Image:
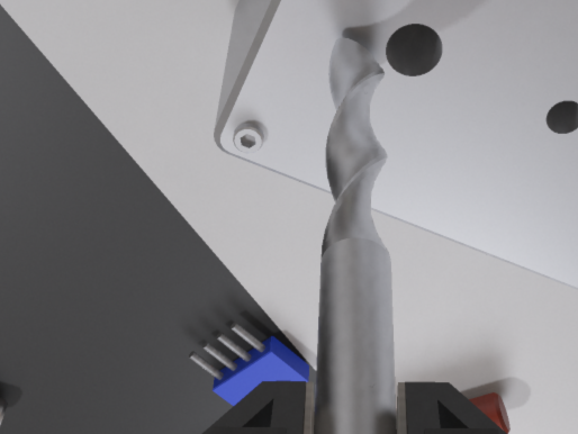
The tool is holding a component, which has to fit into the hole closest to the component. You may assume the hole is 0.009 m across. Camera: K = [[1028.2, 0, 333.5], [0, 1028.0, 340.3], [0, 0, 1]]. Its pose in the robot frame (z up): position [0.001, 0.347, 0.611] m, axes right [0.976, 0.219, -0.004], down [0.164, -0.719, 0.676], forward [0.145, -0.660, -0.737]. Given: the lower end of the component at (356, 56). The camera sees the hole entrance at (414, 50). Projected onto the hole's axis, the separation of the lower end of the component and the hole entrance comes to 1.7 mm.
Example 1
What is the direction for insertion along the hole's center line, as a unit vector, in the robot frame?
[0.00, 0.00, -1.00]

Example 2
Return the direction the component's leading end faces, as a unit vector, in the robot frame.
[0.00, 0.05, -1.00]

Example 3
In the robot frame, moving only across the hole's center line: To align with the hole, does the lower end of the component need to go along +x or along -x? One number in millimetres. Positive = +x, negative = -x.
+8.7

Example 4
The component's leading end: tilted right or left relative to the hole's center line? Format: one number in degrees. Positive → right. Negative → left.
+1

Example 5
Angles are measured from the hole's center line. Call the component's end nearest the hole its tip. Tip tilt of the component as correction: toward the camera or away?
As correction, the tip should be tilted 3° away from the camera.

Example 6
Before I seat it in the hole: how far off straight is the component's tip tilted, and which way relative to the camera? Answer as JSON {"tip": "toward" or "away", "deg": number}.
{"tip": "toward", "deg": 3}

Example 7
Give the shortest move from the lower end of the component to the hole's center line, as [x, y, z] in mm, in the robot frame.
[8.7, 2.1, 0.0]

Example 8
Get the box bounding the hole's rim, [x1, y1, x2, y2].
[385, 23, 442, 76]

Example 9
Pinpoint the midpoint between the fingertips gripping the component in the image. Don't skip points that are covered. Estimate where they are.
(355, 401)

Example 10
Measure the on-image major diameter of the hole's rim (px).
57

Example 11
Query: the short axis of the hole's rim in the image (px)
52

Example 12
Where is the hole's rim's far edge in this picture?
(415, 76)

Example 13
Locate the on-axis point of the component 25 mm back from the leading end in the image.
(356, 149)

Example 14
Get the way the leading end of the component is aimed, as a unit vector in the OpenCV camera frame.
[0.02, -0.71, 0.70]

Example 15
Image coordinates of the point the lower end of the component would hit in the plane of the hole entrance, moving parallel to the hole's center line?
(356, 51)
